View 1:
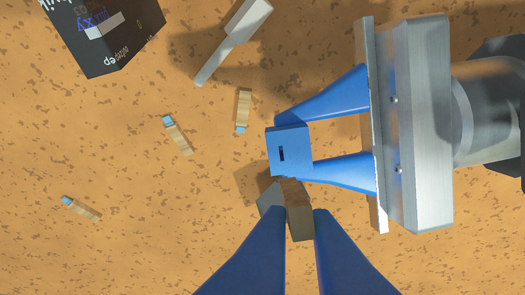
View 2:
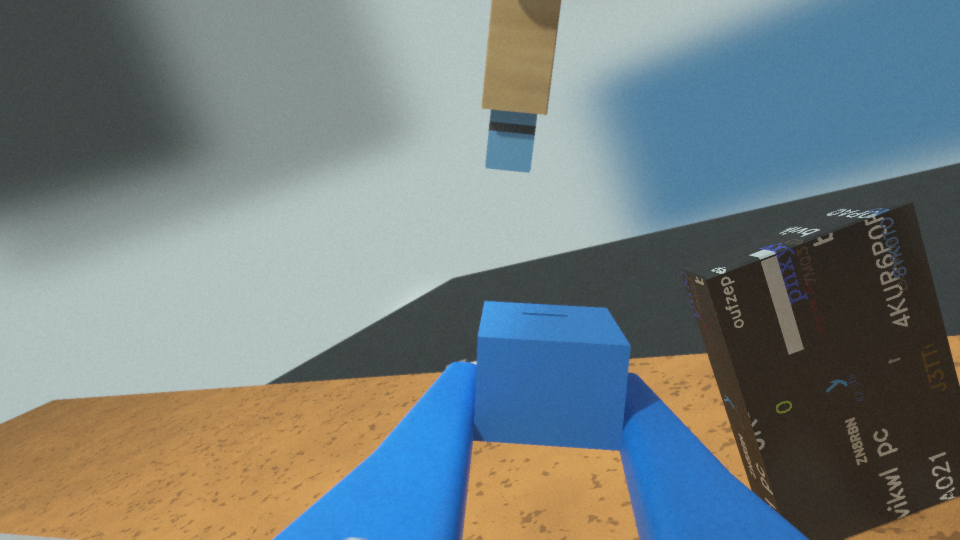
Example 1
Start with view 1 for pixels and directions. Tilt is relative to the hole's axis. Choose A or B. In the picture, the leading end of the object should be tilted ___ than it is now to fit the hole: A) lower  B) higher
B
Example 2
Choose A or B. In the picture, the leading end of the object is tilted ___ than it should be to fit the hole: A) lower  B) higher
A
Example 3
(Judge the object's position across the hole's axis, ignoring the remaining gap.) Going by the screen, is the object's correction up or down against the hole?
The correction is up on the screen.
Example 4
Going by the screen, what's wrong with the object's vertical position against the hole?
It's low
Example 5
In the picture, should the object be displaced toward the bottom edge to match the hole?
No
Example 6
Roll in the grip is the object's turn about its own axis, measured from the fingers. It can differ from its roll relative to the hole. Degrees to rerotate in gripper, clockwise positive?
+12°
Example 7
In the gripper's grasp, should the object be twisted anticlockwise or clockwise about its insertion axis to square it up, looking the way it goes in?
Clockwise
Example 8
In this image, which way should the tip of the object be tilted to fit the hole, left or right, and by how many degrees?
Right, 4 degrees
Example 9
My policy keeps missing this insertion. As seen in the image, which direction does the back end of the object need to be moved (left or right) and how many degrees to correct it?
Left, 4 degrees
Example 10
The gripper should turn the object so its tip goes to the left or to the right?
So the tip goes to the right.
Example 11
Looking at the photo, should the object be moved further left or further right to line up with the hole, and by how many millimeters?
Further left, 2 mm
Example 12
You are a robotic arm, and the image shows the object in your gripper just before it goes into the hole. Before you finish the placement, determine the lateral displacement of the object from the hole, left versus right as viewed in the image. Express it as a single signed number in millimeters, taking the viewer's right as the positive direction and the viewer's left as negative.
+2 mm
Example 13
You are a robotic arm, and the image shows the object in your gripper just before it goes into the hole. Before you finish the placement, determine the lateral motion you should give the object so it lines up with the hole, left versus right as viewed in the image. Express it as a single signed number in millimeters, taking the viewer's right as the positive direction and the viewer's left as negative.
-2 mm
